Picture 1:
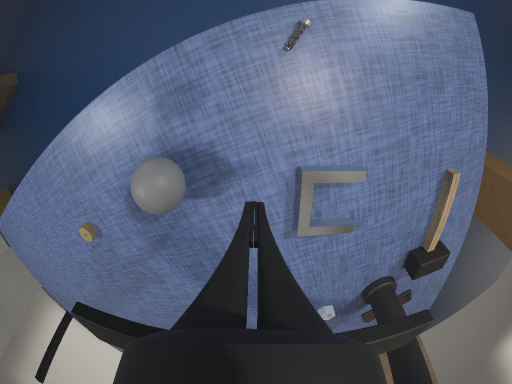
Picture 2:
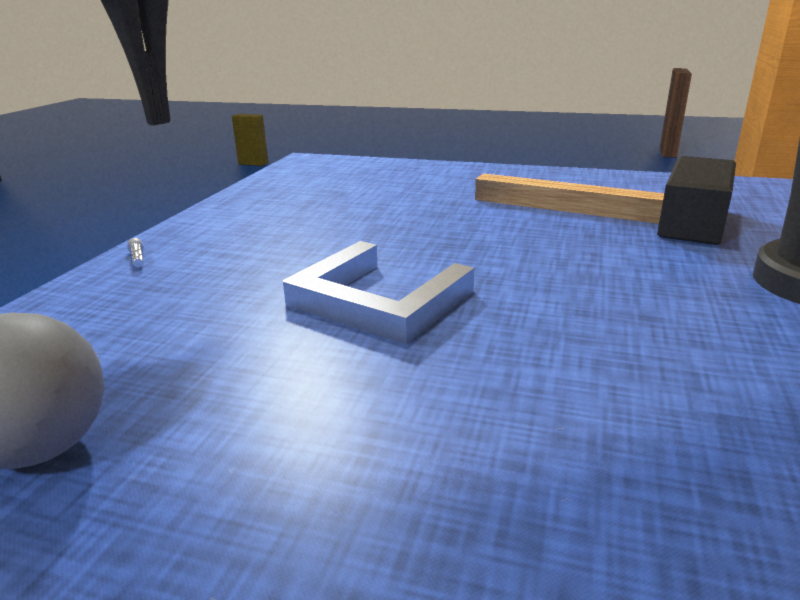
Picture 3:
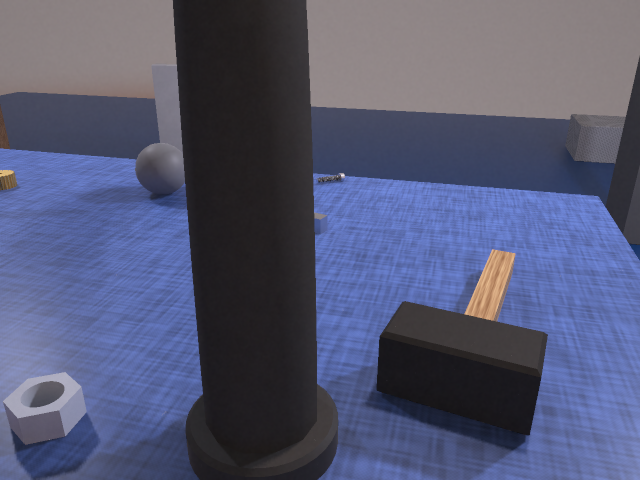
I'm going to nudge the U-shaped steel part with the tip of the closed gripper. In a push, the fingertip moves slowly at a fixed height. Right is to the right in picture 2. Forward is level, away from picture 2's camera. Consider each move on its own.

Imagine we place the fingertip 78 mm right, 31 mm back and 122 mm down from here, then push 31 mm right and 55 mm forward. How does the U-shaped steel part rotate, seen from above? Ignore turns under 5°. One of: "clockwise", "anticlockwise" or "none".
none

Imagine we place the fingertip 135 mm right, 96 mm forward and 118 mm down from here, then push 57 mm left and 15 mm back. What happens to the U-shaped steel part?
It slides, and turns counterclockwise by about 20° (seen from above).

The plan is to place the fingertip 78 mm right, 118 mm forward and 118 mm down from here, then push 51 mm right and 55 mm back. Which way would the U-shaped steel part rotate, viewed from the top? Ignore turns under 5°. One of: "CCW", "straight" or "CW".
CW

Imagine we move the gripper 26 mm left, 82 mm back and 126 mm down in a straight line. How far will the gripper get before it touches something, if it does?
About 142 mm

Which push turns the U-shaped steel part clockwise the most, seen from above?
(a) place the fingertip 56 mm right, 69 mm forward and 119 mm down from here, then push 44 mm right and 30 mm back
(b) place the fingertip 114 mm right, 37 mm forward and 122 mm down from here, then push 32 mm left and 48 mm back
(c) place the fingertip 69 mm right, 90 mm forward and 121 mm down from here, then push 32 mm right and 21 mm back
(c)

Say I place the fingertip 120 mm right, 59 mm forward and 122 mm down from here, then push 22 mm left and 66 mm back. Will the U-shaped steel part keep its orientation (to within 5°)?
Yes
